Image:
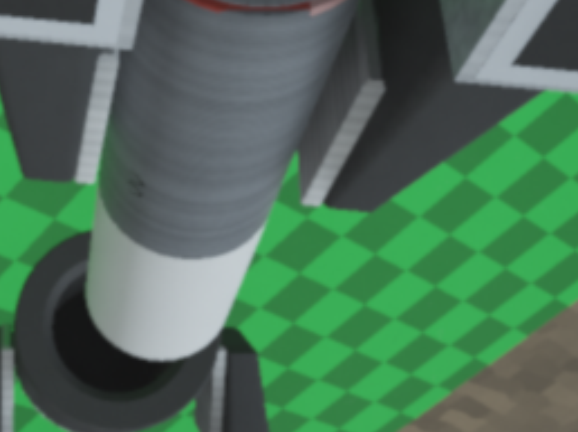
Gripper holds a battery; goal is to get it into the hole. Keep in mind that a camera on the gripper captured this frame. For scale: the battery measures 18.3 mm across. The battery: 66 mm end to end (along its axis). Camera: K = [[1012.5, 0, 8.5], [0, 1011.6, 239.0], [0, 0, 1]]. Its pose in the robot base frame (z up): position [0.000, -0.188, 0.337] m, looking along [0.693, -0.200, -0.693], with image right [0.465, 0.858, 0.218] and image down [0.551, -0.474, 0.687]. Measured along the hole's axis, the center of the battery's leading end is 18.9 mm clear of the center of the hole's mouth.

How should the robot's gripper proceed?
Tilt the battery's rear end 15° toward the bottom of the picture, pivoting on its tip. Shift the battery 3.0 mm left and 1.4 mm toward the bottom of the picture. Then guide it straight in.
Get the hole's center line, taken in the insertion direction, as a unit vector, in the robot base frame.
[0.80, -0.31, -0.52]
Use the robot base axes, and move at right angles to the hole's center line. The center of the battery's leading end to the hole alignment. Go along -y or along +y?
-y
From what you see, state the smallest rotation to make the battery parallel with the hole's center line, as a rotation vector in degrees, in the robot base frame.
[6, 13, 2]
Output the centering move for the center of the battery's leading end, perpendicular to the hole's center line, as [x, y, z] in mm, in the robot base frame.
[-0.9, -3.1, 0.5]
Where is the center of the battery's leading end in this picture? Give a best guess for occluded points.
(157,294)
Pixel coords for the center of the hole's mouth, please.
(117,326)
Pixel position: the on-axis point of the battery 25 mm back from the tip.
(182,196)
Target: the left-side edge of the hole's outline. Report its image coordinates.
(52,326)
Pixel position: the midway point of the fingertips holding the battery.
(196,138)
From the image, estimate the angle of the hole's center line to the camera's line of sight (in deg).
11
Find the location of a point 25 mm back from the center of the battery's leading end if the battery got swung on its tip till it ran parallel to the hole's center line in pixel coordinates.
(193,252)
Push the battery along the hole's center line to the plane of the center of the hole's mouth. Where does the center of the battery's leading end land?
(137,317)
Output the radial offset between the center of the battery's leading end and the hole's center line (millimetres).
3.3
